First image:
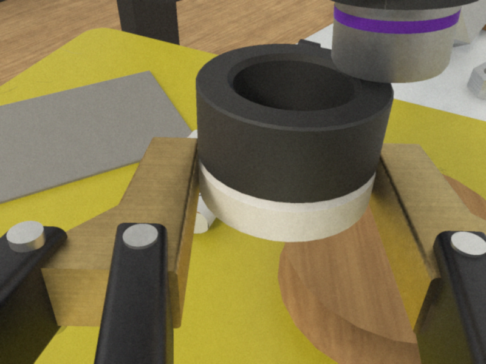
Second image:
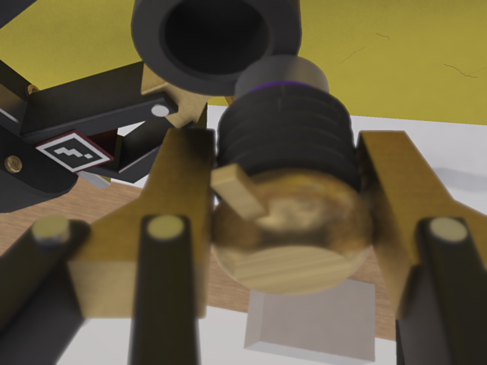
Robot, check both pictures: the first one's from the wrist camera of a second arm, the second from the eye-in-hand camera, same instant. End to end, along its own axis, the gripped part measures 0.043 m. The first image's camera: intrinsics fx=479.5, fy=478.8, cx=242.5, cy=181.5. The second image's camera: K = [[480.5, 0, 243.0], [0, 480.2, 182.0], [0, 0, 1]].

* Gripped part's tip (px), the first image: [388, 62]
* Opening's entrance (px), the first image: [293, 78]
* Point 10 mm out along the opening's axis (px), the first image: [299, 20]
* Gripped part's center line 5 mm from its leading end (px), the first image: [391, 34]
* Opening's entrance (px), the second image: [216, 42]
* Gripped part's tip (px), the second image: [281, 89]
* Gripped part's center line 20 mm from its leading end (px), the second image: [285, 162]
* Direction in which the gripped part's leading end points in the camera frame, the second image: [0.00, -0.82, 0.57]
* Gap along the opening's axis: 0.9 mm
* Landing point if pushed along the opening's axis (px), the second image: [281, 86]
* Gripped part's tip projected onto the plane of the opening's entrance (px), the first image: [387, 66]

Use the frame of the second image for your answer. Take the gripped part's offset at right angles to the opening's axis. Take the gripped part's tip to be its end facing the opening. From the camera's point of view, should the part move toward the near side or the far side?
Toward the near side.

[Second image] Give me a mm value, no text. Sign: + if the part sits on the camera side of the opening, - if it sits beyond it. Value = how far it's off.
-12.8

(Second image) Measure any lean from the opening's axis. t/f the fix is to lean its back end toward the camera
false

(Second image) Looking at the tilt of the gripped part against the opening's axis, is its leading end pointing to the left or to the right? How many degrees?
0.5 deg left
